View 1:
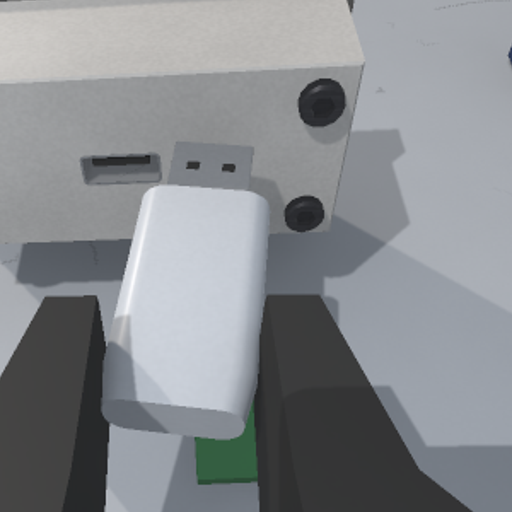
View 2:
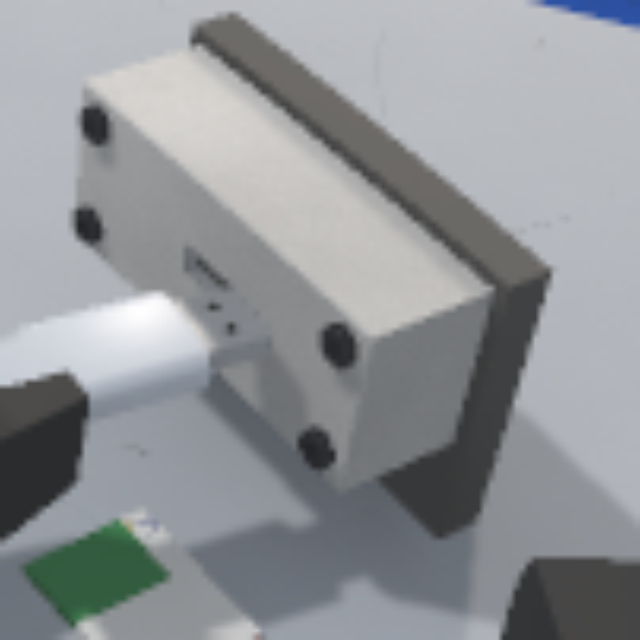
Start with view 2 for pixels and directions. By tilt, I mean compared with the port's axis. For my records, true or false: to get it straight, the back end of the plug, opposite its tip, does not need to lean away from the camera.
True
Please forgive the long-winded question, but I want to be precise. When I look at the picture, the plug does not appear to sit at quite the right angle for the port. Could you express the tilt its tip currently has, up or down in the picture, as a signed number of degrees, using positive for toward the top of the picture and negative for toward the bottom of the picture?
-5°
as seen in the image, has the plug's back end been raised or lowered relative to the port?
it's been raised.
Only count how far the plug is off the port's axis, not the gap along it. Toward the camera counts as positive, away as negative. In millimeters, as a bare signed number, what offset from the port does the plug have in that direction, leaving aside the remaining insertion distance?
14
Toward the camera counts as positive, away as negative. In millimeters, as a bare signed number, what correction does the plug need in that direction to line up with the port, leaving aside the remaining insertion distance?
-14
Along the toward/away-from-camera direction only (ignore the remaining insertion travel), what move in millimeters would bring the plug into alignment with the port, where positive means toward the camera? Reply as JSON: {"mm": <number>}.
{"mm": -14}
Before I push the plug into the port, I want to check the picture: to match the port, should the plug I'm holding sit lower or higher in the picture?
higher
